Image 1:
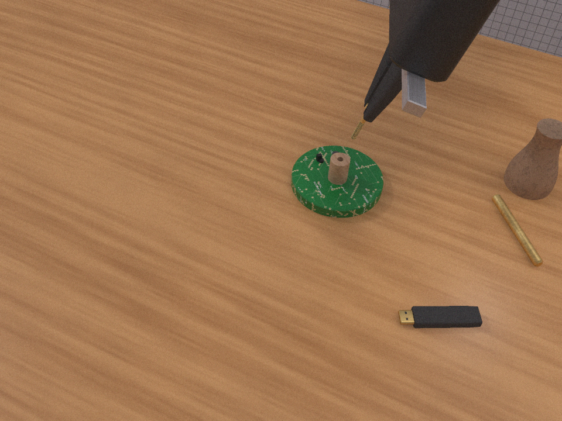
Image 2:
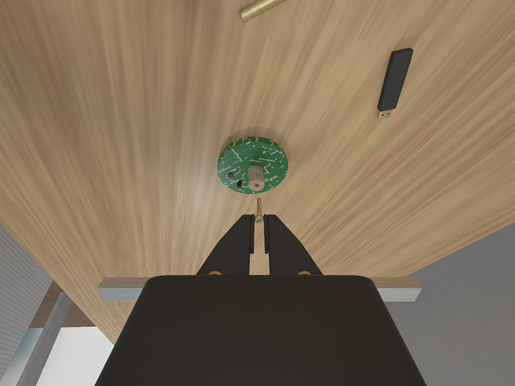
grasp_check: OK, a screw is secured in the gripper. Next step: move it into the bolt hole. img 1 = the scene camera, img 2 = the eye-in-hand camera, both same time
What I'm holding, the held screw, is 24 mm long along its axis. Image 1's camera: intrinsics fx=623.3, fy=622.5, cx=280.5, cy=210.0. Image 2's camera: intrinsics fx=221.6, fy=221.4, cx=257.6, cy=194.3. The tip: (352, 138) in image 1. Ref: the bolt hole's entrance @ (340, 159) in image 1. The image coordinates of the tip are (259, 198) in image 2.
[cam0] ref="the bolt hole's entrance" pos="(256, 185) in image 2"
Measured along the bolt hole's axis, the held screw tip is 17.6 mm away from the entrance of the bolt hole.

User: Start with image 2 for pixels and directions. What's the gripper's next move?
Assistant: Tilt the screw's rear end 3° to the right and 18° further from the camera, pivoting on its tip. Move the screw 1 mm to the left and 5 mm further from the camera. Then slide it straight in.
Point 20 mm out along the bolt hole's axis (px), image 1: (344, 133)
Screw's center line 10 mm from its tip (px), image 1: (360, 125)
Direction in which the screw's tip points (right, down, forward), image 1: [-0.35, 0.65, 0.68]
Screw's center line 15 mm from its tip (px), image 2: (259, 211)
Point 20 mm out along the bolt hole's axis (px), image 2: (259, 206)
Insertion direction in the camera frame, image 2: [-0.08, -0.75, 0.65]
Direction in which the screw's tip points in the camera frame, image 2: [0.00, -0.53, 0.85]
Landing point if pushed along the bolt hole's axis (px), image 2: (257, 180)
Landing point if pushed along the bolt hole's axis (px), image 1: (349, 160)
